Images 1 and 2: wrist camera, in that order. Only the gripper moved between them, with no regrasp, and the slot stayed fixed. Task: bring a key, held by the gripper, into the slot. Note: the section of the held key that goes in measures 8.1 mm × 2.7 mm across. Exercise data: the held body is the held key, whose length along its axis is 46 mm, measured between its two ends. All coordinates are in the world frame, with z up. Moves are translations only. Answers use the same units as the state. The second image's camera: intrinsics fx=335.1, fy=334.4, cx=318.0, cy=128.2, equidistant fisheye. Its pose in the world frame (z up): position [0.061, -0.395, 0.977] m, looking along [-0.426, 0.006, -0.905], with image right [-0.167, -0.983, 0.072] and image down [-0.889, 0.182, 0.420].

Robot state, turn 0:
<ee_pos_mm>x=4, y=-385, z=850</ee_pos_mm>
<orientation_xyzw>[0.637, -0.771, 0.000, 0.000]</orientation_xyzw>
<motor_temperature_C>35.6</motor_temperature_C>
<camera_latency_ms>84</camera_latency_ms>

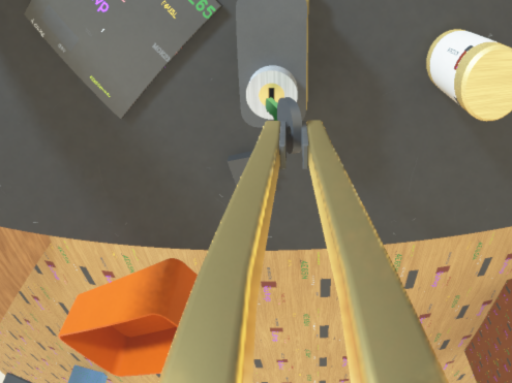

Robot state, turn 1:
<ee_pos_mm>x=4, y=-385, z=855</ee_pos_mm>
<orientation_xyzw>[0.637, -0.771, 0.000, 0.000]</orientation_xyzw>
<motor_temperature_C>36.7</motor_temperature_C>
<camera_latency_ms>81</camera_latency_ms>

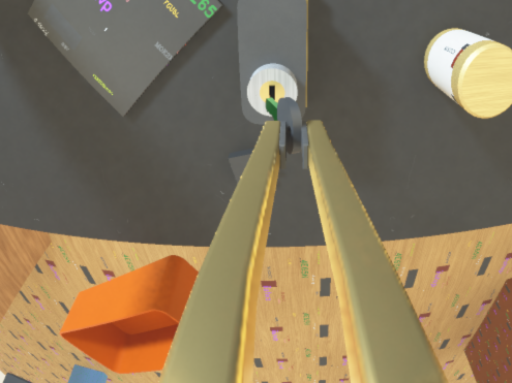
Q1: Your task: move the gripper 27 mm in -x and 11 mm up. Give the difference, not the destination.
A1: x=-27, y=0, z=11

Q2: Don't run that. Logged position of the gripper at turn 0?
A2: x=4, y=-385, z=850
